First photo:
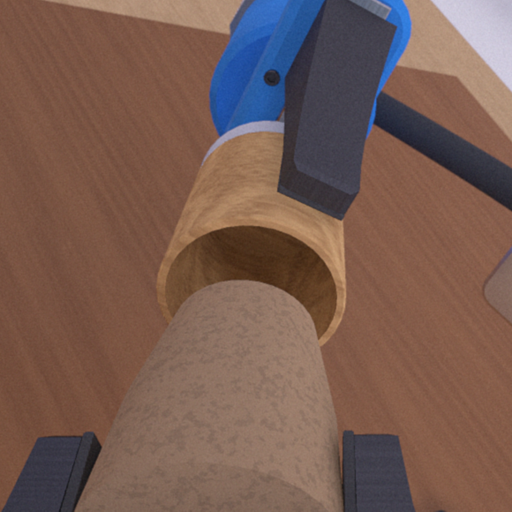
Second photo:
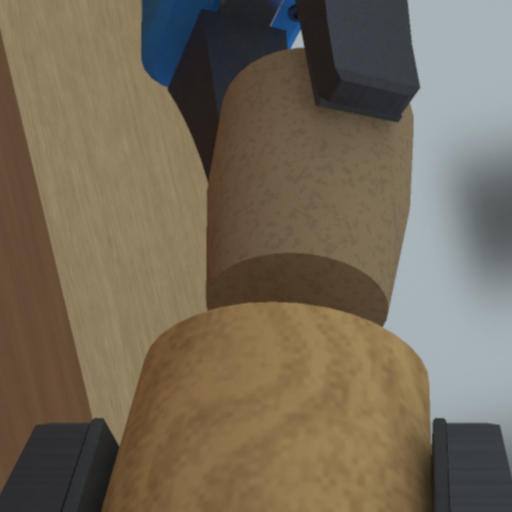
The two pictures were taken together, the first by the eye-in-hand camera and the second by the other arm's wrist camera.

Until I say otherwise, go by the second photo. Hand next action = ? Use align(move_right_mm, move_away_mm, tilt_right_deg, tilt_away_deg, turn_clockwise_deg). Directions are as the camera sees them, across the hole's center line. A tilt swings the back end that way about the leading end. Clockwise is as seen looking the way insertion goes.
align(0.0, 0.0, 1, 0, 0)

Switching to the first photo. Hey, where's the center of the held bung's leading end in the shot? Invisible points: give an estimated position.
x=244, y=337

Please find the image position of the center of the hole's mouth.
x=251, y=298

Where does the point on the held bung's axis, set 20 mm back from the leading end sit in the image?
x=230, y=425

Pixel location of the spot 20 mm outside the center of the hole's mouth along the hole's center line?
x=239, y=370

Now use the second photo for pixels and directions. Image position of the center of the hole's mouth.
x=288, y=382

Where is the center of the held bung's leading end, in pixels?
x=298, y=309

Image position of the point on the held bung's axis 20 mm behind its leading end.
x=309, y=206

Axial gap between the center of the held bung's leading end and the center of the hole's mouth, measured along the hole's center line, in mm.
11.7 mm

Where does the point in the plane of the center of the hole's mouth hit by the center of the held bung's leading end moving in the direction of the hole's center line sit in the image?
x=288, y=382

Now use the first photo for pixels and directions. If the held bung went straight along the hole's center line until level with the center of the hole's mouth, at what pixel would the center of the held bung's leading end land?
x=251, y=298
